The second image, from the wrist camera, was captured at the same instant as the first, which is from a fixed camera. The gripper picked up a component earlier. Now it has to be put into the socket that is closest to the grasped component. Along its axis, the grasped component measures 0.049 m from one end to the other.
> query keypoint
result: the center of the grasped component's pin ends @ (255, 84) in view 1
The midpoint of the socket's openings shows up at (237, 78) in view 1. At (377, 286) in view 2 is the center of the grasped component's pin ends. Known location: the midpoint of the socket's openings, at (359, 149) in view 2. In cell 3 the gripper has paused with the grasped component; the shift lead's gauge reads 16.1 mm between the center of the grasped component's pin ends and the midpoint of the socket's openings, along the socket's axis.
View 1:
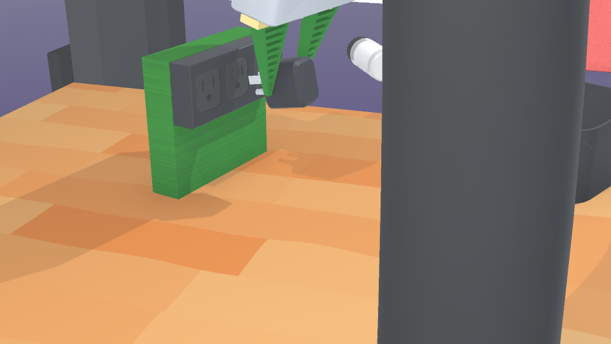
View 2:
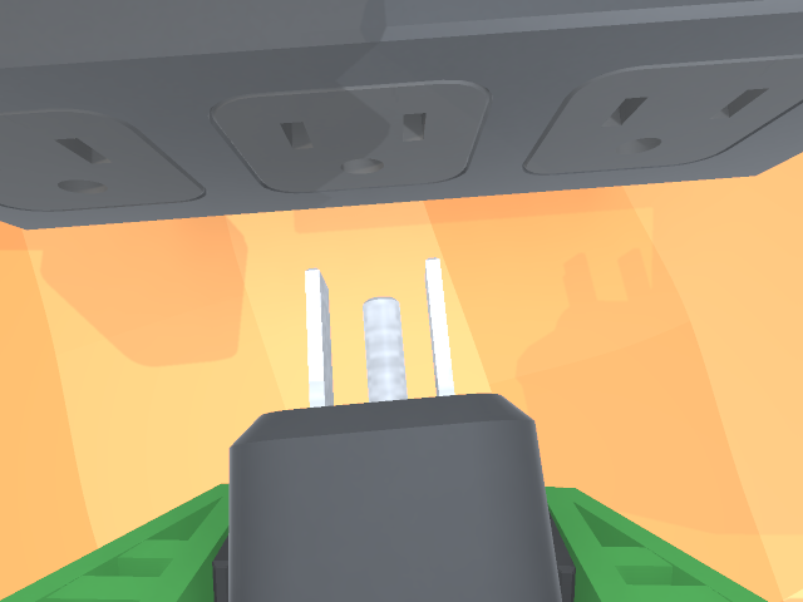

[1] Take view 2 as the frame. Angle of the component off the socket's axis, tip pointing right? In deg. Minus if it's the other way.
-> 0
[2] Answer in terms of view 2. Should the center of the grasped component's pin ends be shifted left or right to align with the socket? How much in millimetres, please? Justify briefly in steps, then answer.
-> Tip at (377, 286), socket at (359, 149)
Gap along the axis ≈ 16.1 mm
Pushed straight in, it lands at (368, 156)
Its miss has a component of 8.4 px right
Scale that way ≈ 8.33 px/mm
Offset = 8.4 / 8.33 = 1.0 mm
=> left, 1.0 mm
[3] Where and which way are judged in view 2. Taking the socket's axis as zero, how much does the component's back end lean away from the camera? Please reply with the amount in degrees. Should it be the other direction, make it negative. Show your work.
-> If it were straight, the component would be seen about 83° from end-on
It's seen about 71° from end-on
Its back end leans 83 - 71 = 12° closer to the camera, so its tip points farther from the camera
=> -12
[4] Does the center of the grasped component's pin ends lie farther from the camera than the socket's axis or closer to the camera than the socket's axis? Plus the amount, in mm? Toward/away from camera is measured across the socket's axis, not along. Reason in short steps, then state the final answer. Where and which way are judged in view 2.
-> View 2: tip at (377, 286), socket at (359, 149)
View 1: tip at (255, 84), socket at (237, 78)
Let g be the gap along the axis, d the offset away from view 2's camera, and s the offset to the right in view 2
s ≈ 1.0 mm
In view 2 it looks 15.9 mm out along the axis: 0.93 g + 0.36 d = 15.9
In view 1 it looks 1.9 mm across the axis (down is positive): 0.95 d - 0.31 s = 1.9
Solving: g = 16.2 mm, d = 2.3 mm
=> farther, 2.3 mm
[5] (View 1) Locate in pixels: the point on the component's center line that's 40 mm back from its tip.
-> (298, 82)
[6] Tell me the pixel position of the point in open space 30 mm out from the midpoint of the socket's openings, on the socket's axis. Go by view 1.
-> (269, 84)
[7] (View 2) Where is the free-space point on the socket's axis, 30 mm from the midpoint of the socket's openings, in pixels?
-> (377, 406)
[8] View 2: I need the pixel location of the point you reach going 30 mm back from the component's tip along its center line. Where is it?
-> (398, 559)
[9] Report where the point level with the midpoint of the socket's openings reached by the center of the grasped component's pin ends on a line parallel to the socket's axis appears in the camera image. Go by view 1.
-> (238, 81)
